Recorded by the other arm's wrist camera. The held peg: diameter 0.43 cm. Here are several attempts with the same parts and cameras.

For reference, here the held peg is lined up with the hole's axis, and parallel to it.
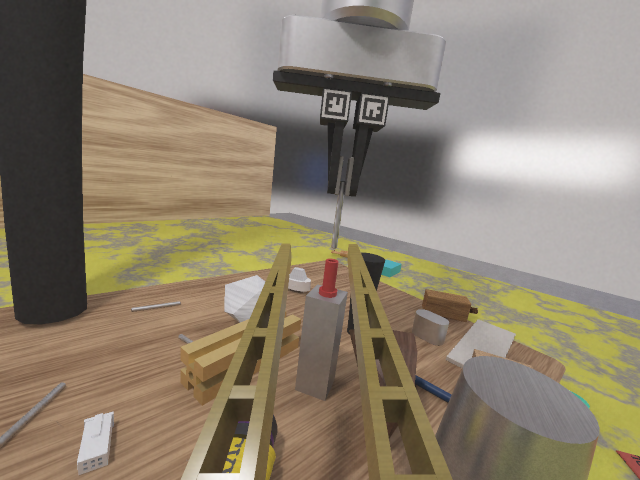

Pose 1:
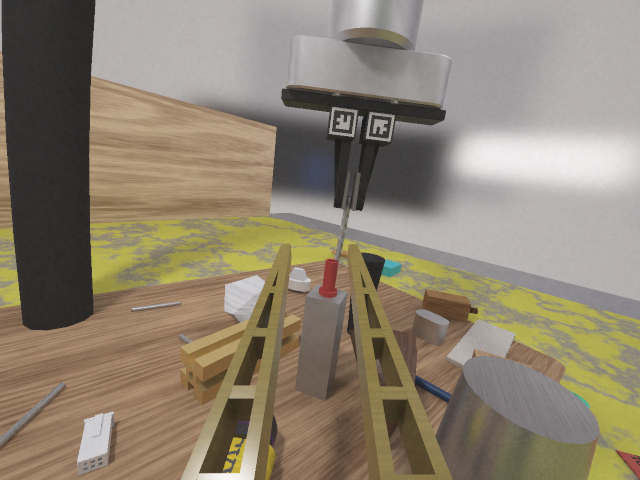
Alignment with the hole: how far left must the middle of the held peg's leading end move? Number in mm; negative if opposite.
3.2
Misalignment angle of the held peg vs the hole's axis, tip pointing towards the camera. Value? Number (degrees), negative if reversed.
0
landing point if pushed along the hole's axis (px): (336, 260)
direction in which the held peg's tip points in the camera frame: [-0.18, 0.96, 0.22]

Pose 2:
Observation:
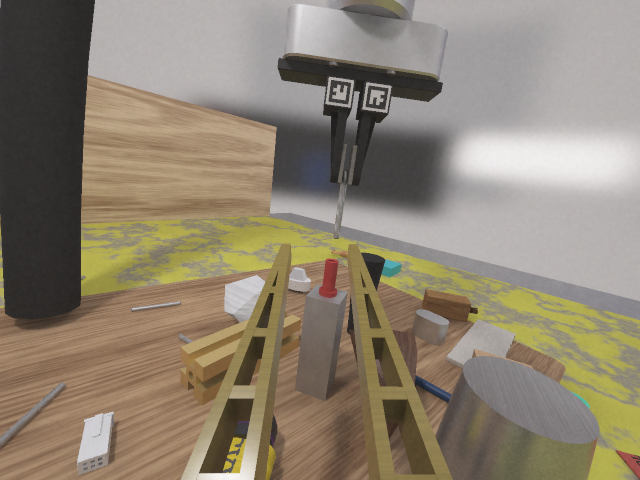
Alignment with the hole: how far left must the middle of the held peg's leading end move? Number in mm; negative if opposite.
0.5
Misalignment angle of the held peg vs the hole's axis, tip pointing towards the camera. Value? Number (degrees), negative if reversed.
3
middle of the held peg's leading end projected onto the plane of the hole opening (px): (332, 260)
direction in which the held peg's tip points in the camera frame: [-0.13, 0.97, 0.18]

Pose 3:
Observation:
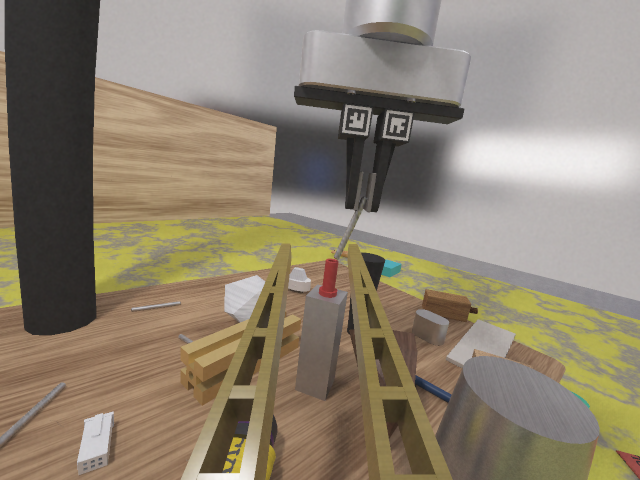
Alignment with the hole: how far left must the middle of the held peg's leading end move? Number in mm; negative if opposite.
2.5
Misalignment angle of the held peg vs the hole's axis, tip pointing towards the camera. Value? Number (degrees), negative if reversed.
-3
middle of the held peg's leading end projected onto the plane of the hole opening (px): (335, 261)
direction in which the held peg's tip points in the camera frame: [-0.39, 0.87, 0.29]

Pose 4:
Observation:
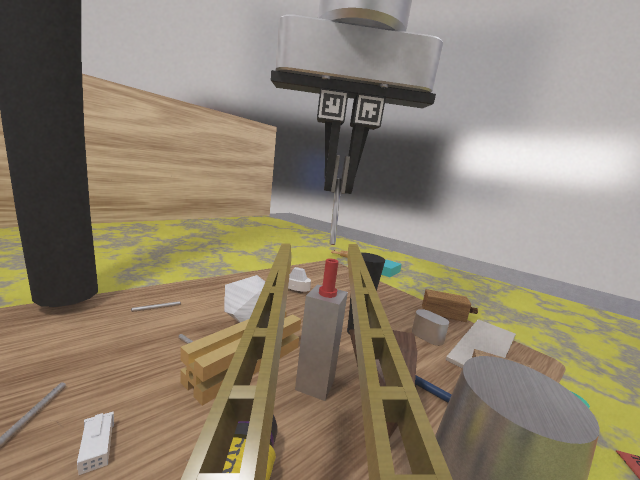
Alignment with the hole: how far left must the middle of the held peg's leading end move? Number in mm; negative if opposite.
-1.4
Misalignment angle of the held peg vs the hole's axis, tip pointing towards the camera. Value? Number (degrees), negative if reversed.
12
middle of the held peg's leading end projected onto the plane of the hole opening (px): (330, 260)
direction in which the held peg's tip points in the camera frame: [-0.10, 1.00, 0.02]

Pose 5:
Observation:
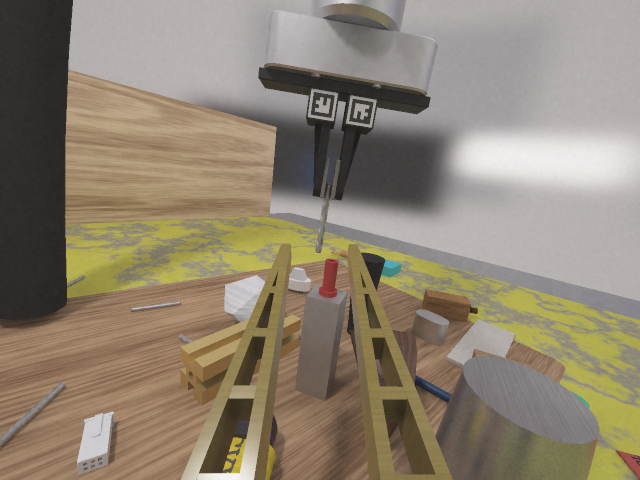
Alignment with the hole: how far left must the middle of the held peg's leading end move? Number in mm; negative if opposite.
-10.4
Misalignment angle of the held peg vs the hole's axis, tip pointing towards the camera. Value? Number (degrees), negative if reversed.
0
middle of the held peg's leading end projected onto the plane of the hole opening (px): (317, 261)
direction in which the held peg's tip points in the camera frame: [-0.16, 0.96, 0.22]
